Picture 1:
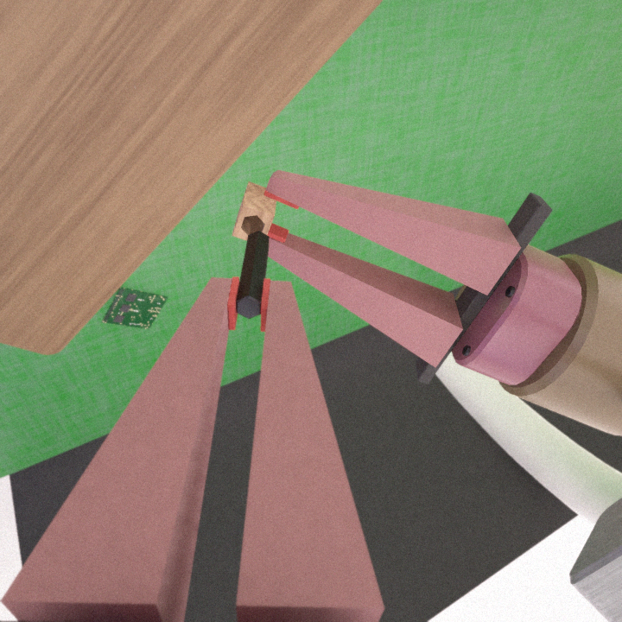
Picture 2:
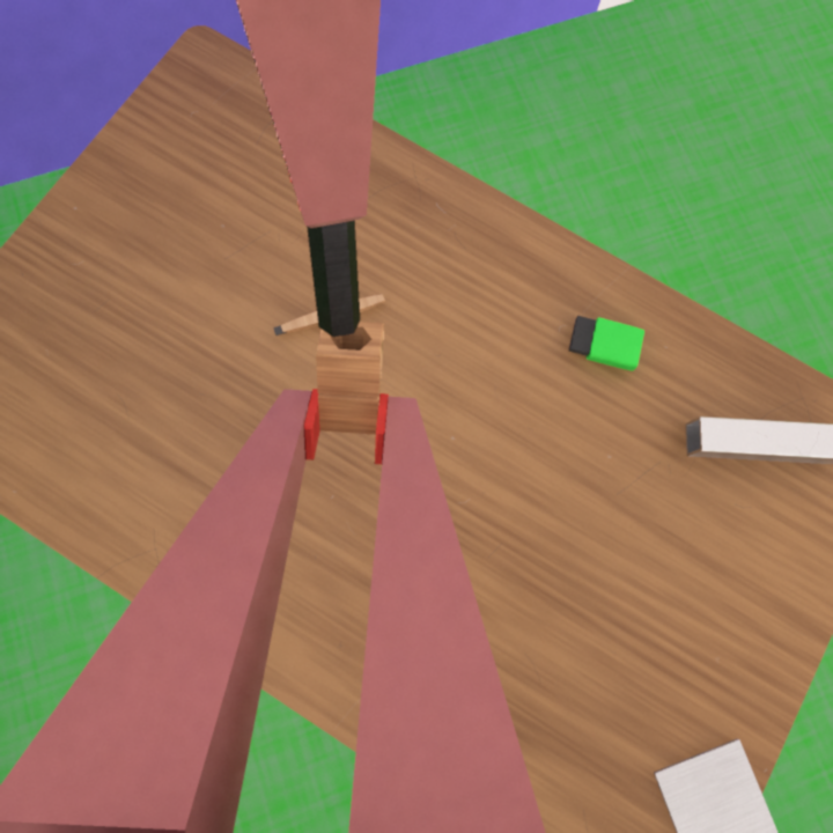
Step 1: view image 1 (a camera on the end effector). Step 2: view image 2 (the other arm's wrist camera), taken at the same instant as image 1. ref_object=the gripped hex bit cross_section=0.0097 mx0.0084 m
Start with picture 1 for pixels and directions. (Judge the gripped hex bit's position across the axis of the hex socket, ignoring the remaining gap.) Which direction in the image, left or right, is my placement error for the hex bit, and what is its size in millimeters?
Right, 3.4 mm
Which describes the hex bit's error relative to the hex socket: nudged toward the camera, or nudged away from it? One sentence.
It's nudged away from the camera.
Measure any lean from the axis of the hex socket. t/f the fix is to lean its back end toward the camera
true
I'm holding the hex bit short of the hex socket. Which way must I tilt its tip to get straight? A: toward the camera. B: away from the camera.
B
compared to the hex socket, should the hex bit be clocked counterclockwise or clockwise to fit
clockwise
